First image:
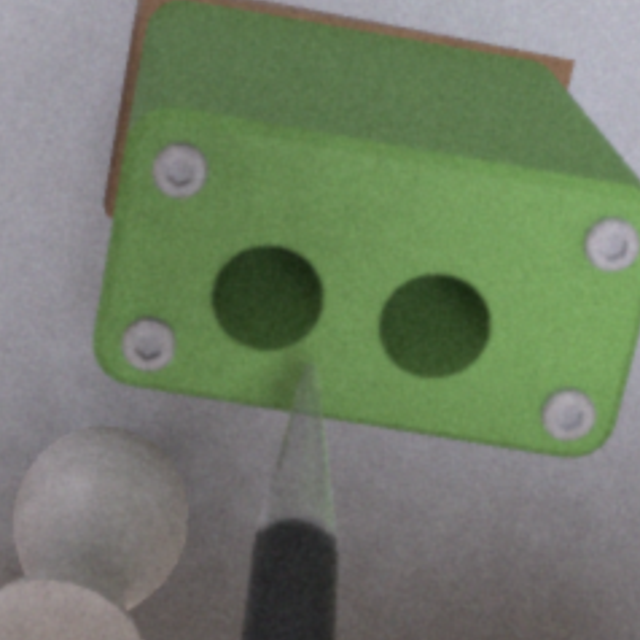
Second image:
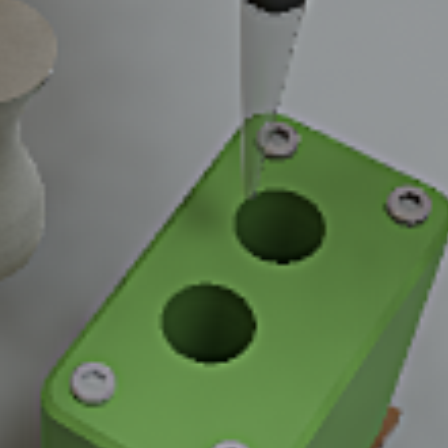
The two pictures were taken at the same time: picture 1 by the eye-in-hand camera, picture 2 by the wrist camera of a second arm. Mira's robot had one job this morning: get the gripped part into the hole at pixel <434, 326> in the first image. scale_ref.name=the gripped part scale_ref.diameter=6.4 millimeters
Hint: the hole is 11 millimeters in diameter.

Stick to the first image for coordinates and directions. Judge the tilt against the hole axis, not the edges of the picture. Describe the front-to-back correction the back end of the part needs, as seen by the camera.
Leaning toward the camera
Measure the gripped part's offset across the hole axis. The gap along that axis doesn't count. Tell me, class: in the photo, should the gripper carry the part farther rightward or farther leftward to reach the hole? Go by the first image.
It should carry it farther rightward.
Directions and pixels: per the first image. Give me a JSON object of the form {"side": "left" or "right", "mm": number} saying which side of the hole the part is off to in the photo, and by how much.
{"side": "left", "mm": 12}
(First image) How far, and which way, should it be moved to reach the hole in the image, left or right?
12 mm right
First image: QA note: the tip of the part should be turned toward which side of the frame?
Left
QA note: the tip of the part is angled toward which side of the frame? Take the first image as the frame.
Right
